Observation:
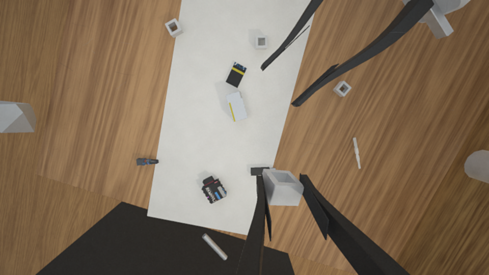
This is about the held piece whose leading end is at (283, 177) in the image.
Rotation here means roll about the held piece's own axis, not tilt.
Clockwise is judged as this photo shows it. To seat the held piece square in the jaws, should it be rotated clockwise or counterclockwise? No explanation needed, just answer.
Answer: clockwise

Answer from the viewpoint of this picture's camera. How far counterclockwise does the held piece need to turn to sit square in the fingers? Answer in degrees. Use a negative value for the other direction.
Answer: -15.1
